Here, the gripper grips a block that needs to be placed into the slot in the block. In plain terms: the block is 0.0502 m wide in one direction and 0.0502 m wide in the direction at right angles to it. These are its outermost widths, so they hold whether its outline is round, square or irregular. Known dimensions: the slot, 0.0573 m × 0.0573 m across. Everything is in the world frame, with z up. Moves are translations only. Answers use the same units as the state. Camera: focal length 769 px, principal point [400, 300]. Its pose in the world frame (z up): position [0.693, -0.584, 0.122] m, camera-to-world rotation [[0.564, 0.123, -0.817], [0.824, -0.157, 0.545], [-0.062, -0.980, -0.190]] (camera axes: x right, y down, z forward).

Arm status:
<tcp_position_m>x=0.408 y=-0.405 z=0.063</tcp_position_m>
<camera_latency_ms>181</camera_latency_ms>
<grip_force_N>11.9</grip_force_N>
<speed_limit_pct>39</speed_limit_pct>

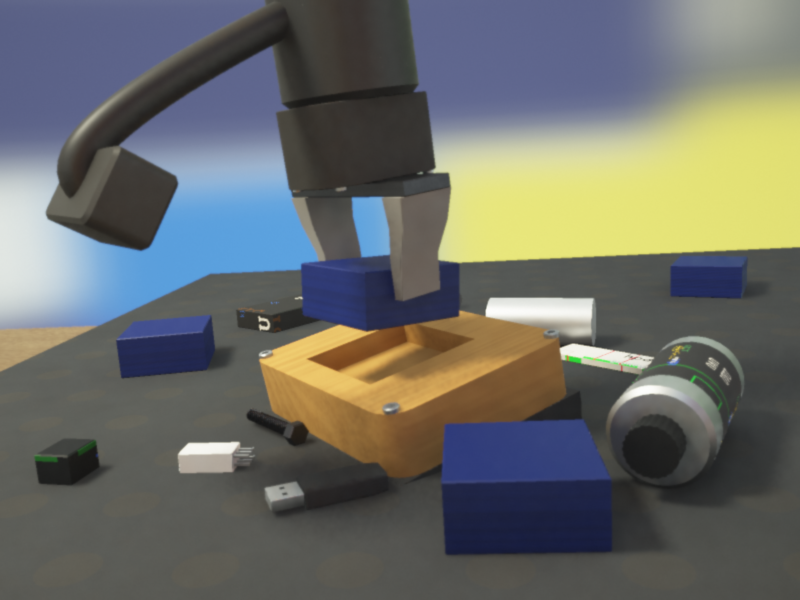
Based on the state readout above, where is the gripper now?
x=0.408 y=-0.405 z=0.063
